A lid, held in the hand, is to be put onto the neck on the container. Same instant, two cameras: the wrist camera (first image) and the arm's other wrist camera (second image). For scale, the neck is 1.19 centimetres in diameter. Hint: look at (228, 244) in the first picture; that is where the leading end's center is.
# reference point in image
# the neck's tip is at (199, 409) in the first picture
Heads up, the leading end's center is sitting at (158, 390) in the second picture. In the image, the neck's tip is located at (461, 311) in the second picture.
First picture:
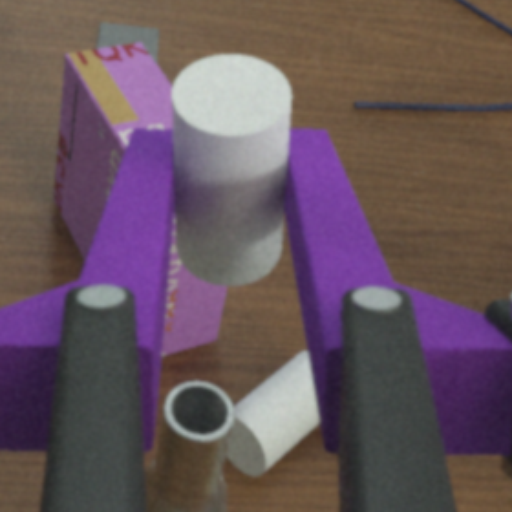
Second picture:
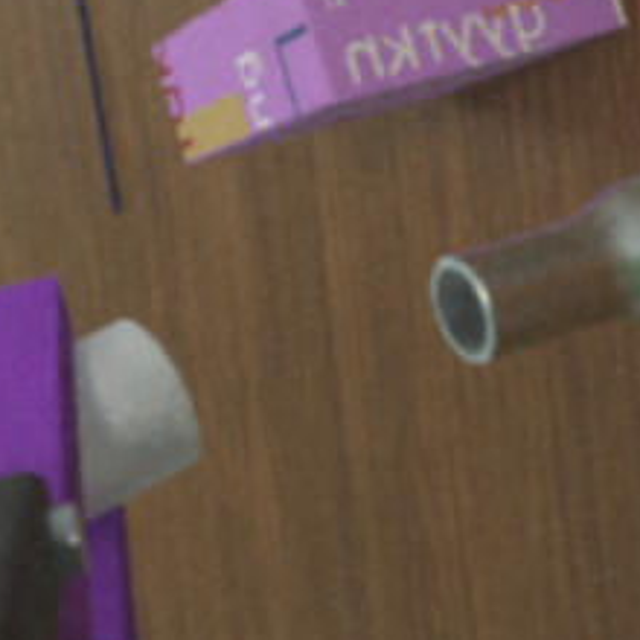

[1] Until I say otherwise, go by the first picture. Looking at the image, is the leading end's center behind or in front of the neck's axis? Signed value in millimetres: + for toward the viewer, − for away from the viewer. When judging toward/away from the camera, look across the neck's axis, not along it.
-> -3
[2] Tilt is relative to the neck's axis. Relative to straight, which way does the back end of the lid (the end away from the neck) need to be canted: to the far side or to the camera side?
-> Far side
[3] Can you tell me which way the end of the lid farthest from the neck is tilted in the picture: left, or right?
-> Left
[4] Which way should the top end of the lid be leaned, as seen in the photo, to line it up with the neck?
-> Right
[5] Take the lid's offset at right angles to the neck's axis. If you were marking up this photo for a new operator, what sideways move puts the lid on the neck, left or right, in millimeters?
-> Right, 1 mm
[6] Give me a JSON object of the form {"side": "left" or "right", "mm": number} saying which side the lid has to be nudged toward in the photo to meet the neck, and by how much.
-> {"side": "right", "mm": 1}
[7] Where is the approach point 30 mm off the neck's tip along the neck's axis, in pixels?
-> (225, 281)
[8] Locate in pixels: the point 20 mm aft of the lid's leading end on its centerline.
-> (230, 152)
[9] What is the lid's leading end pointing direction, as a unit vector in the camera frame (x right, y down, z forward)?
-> [0.00, 0.79, 0.61]
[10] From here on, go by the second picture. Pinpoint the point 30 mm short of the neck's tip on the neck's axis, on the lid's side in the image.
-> (210, 390)
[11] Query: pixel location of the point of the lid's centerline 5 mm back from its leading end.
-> (117, 411)
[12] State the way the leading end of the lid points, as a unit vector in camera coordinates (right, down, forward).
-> [0.85, -0.37, 0.36]
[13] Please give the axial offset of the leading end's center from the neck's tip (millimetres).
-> 34
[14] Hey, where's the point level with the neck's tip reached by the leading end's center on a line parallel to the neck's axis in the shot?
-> (443, 300)
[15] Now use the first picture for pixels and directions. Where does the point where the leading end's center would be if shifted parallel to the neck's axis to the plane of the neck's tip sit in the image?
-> (199, 392)
